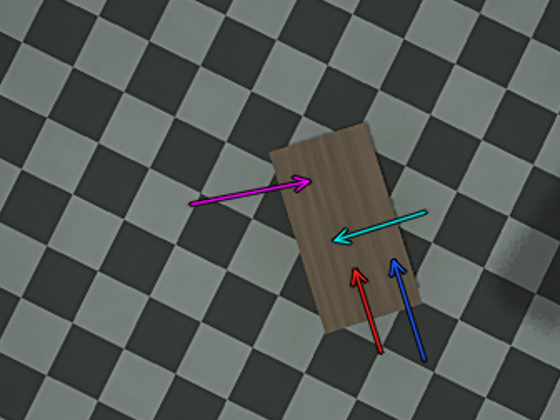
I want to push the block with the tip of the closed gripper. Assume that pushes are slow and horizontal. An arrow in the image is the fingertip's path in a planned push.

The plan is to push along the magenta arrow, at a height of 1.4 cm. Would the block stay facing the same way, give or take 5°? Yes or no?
No
